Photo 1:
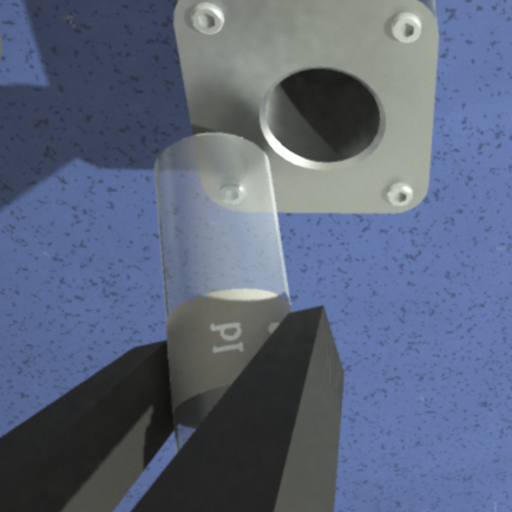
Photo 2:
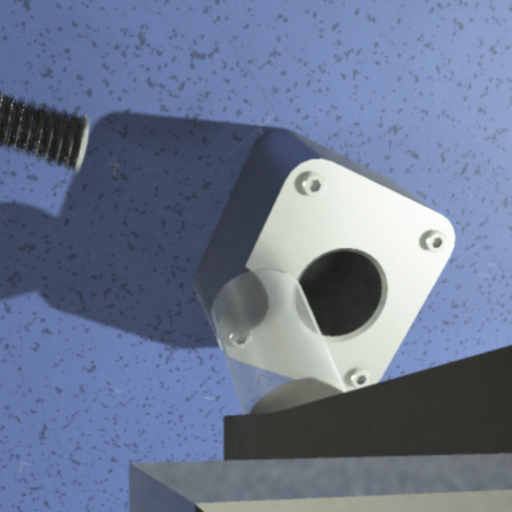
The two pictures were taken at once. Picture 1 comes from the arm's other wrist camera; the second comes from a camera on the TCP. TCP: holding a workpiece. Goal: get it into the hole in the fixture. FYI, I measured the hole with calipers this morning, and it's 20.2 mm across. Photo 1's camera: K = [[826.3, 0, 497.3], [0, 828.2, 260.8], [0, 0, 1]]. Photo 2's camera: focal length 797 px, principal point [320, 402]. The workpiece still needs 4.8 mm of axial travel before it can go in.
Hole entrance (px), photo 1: [323, 120]
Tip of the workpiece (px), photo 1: [212, 163]
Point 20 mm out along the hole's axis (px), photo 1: [318, 192]
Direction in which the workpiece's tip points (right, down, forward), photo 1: [-0.25, -0.86, 0.44]
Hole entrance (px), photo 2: [340, 296]
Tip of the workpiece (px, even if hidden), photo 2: [256, 301]
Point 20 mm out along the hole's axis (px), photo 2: [372, 335]
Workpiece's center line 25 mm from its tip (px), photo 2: [290, 391]
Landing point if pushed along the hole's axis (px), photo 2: [251, 292]
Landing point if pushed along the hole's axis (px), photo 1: [216, 147]
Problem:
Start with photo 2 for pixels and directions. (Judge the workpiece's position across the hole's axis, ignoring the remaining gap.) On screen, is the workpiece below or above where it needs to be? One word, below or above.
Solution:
above
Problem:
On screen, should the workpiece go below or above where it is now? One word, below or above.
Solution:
below
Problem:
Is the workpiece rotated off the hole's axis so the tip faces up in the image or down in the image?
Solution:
Up
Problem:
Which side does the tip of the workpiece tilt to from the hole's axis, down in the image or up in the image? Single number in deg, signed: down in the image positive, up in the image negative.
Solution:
-19.6
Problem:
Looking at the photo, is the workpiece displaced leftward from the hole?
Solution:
Yes
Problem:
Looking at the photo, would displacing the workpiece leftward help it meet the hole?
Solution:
No
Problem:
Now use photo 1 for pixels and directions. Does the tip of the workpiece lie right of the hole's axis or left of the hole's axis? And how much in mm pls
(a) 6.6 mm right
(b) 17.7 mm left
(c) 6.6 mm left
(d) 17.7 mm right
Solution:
b
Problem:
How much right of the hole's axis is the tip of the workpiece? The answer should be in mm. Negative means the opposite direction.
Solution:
-17.7
